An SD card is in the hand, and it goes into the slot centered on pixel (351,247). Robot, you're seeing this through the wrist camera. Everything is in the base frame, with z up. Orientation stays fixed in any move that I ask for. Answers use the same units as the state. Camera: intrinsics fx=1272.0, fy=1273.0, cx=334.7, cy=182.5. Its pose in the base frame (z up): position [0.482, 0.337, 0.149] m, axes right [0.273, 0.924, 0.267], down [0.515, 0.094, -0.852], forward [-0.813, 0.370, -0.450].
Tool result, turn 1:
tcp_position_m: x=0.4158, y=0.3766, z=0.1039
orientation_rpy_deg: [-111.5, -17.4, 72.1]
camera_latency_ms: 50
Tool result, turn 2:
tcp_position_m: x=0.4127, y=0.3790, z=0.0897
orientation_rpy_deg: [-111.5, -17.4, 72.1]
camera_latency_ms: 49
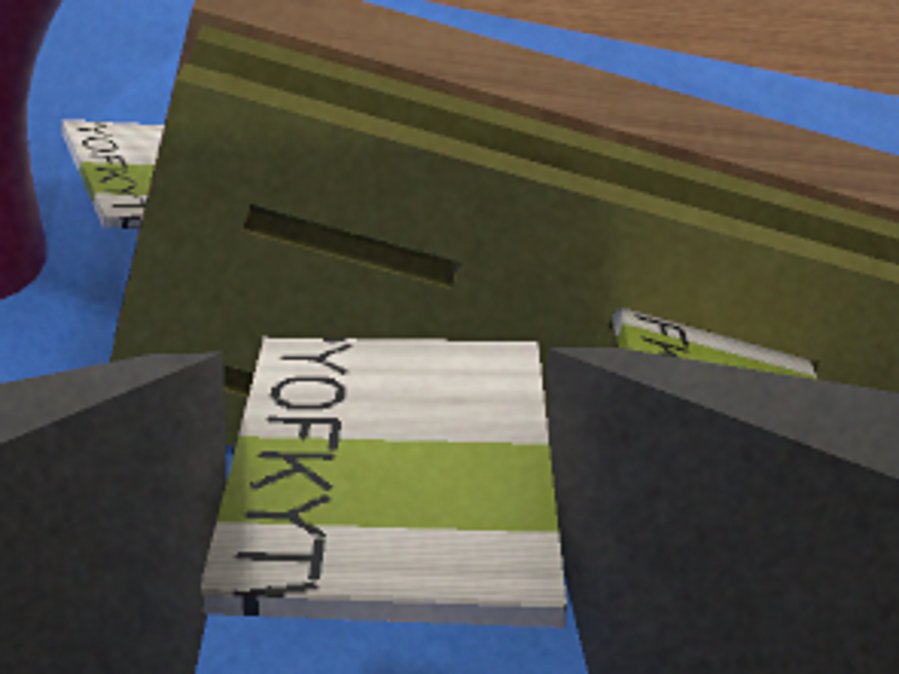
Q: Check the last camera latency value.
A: 49 ms
